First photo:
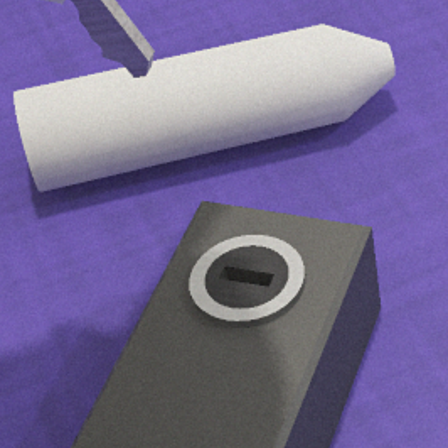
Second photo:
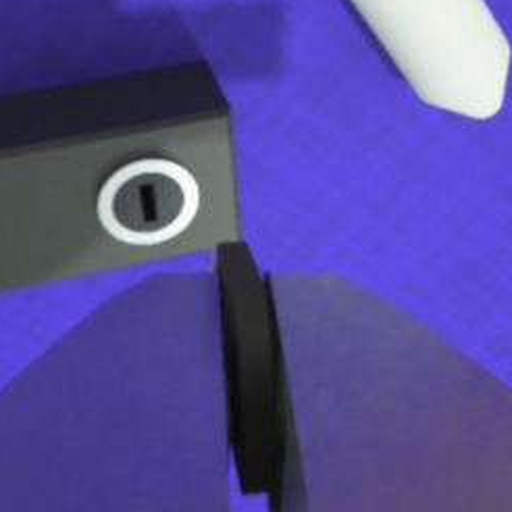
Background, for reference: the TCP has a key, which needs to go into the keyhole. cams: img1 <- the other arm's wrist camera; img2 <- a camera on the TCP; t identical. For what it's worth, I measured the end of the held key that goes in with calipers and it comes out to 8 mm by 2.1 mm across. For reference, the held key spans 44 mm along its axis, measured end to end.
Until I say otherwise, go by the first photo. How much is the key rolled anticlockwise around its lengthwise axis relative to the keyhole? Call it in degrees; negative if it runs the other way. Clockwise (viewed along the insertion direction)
-5
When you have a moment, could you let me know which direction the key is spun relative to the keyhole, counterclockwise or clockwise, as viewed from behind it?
Clockwise
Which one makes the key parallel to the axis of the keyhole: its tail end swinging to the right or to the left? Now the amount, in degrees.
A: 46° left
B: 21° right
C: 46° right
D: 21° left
B
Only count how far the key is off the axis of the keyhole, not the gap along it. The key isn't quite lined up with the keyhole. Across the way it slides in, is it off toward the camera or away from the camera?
away
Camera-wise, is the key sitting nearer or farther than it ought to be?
farther
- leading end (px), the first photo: x=142, y=72
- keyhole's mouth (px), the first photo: x=246, y=276
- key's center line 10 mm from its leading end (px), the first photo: x=104, y=24
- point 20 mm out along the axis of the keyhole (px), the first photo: x=228, y=190
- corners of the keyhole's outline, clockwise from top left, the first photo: x=225, y=266, x=274, y=274, x=269, y=287, x=218, y=278
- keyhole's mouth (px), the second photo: x=148, y=203
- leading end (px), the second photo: x=215, y=266
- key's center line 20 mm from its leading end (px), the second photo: x=230, y=318
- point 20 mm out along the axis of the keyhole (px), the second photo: x=168, y=268
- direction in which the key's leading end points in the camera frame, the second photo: [-0.07, -0.18, 0.98]
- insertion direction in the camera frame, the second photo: [-0.21, -0.50, 0.84]
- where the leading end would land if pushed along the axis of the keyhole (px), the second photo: x=168, y=139
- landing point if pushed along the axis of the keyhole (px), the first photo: x=185, y=241
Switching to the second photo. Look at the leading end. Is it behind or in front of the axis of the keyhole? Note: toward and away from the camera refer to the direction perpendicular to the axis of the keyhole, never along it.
in front
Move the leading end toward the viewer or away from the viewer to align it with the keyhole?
away
